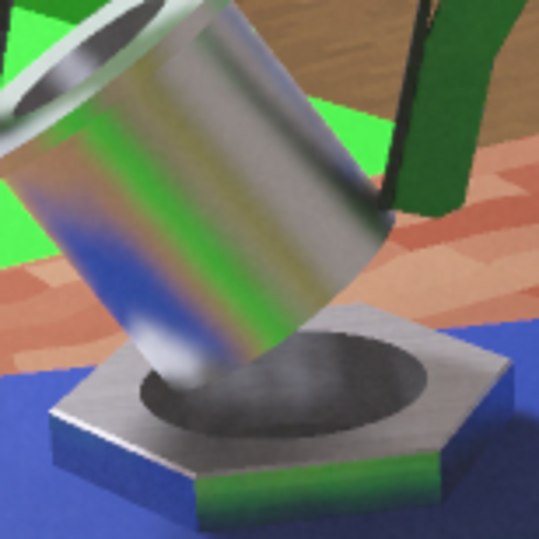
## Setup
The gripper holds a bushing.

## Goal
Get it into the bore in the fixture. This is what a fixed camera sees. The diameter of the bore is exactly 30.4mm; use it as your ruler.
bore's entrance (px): (283, 383)
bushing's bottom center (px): (280, 296)
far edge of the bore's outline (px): (280, 331)
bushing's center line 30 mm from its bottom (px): (103, 73)
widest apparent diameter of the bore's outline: 288 px
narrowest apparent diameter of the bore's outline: 108 px
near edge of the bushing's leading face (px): (278, 343)
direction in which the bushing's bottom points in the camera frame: [0.58, 0.75, 0.31]
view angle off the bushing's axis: 76 degrees
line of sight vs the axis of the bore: 68 degrees
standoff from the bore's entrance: 9 mm
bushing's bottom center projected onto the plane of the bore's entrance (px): (285, 375)
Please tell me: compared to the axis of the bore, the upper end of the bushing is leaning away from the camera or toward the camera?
away
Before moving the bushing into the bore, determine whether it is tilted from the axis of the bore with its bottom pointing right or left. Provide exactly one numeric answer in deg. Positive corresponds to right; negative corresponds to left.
+34
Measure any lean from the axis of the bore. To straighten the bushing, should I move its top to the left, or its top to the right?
Top to the right
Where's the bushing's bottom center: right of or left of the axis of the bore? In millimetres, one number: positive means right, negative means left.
0
